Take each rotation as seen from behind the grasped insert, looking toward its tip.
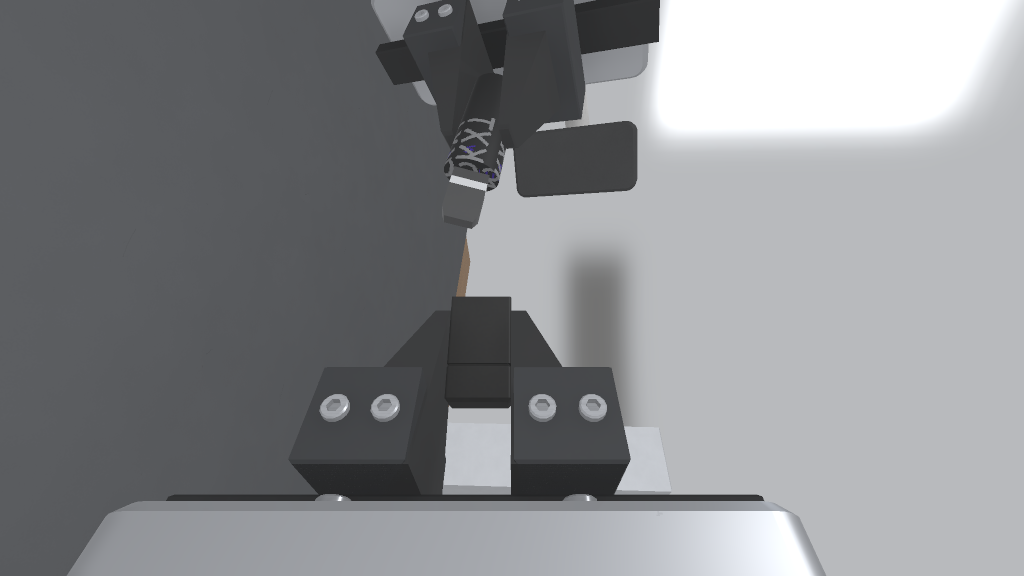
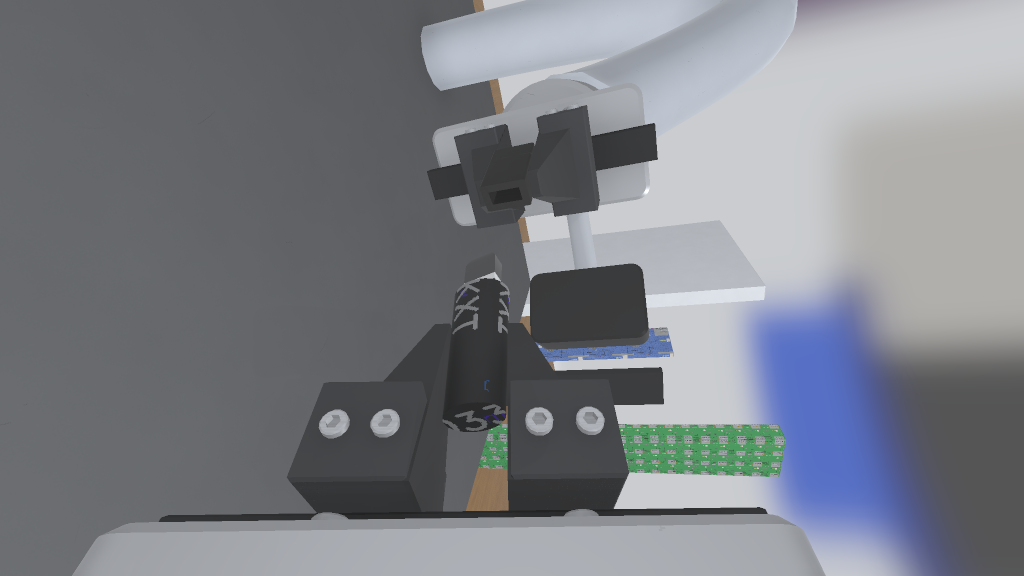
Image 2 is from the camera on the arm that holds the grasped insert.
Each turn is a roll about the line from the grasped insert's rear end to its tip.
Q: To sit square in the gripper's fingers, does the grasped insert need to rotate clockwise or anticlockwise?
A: Clockwise
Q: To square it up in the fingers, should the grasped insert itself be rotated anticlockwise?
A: No
